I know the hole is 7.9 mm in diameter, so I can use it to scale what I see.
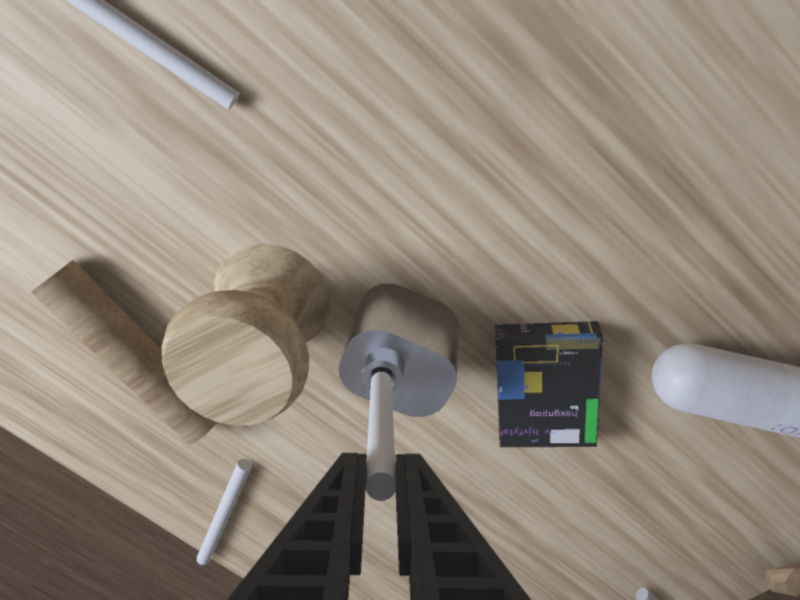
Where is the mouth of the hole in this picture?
(382, 377)
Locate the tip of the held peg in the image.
(381, 381)
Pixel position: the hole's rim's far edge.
(380, 386)
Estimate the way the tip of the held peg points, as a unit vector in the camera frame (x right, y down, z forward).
[-0.03, -0.19, 0.98]
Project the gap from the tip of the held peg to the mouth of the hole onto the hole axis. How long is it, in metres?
0.0023 m
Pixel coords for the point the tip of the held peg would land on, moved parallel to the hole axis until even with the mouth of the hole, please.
(382, 377)
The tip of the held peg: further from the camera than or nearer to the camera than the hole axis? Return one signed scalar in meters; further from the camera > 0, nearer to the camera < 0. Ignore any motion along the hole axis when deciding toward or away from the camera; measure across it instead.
0.0000
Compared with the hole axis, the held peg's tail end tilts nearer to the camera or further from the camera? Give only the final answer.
nearer
